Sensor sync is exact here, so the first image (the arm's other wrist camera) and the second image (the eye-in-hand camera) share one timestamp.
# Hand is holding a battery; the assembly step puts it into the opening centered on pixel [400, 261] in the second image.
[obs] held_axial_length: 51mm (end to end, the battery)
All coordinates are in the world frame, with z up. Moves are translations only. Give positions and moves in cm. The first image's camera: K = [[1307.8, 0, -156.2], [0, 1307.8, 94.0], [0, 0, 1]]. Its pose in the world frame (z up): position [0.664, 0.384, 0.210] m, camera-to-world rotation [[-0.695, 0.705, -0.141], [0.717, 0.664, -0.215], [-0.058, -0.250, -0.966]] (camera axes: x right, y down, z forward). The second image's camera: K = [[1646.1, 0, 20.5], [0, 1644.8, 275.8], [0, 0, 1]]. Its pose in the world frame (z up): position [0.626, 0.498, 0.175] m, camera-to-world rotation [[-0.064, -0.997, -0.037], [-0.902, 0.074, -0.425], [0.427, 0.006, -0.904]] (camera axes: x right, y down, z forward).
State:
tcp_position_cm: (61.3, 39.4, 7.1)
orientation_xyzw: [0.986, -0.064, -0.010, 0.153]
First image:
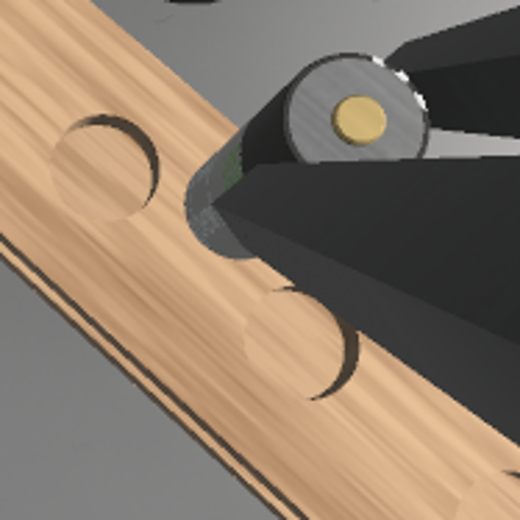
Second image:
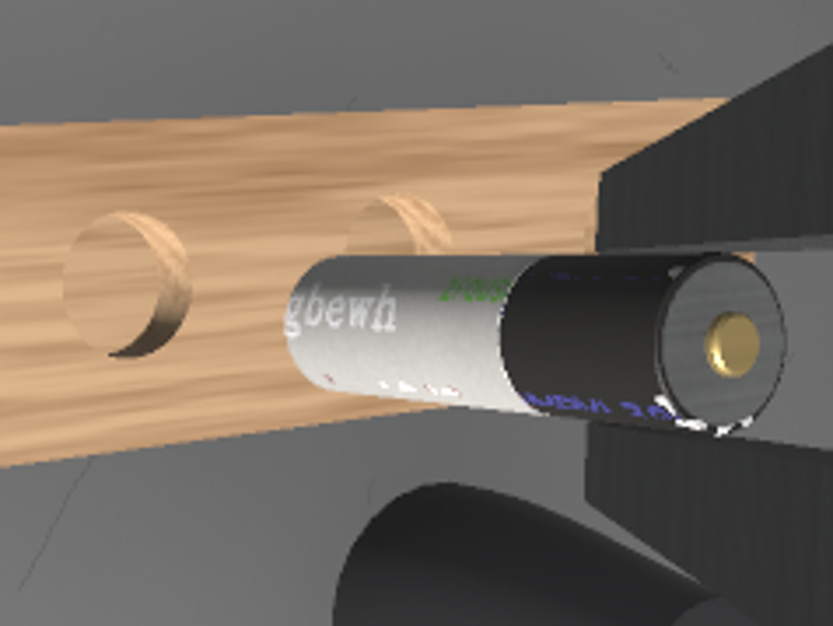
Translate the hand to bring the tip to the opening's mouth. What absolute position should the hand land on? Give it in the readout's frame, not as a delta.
(61.8, 37.7, 6.0)
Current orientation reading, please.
[0.986, -0.064, -0.010, 0.153]
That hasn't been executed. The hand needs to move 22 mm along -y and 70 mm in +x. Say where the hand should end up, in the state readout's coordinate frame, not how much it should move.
(68.3, 37.2, 7.1)
